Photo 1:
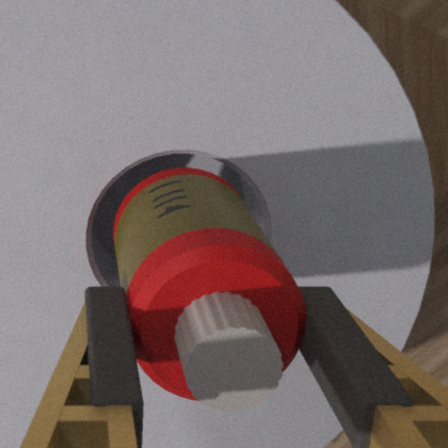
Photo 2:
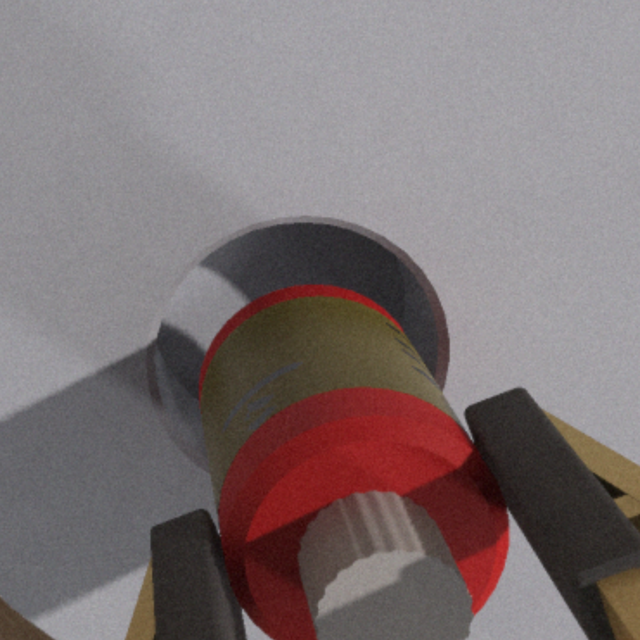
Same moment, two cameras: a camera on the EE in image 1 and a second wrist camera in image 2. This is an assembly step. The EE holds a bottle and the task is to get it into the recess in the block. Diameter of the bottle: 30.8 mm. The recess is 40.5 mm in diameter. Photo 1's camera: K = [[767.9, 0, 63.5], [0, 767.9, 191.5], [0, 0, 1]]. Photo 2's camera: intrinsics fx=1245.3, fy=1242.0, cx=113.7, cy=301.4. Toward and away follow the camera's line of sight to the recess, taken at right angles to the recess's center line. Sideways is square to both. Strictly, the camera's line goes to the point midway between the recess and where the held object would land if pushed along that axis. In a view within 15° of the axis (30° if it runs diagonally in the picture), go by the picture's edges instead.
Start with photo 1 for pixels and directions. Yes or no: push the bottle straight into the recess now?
Yes. It's lined up and straight, so slide it straight in.
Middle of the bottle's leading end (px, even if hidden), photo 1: (180, 228)
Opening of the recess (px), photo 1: (178, 239)
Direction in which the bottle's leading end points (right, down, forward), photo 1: [0.00, -0.33, 0.94]
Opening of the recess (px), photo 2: (297, 361)
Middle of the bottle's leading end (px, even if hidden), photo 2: (305, 382)
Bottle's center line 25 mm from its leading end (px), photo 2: (335, 461)
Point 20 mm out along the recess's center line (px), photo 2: (319, 420)
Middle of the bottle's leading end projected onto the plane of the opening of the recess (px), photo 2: (304, 379)
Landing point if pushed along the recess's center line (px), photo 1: (179, 227)
